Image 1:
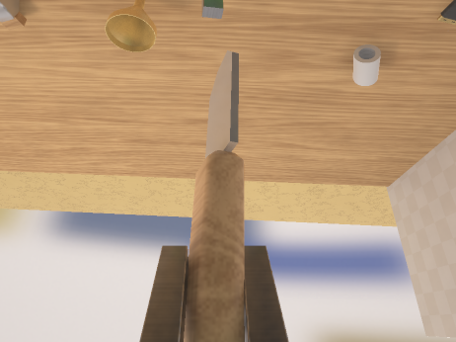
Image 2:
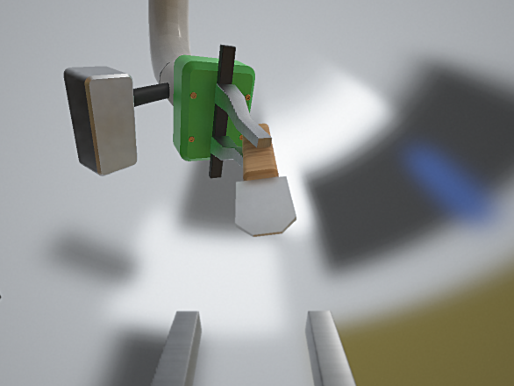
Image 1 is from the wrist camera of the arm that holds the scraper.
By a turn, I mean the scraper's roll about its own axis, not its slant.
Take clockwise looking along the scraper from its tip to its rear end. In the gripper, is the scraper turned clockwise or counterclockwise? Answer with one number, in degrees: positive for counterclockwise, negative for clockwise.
16.3

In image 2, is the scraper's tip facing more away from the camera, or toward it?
toward

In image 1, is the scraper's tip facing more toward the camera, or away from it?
away

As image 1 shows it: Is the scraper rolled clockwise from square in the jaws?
yes

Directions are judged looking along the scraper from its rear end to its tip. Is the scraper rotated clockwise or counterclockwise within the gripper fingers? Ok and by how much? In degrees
clockwise, 16.3 degrees
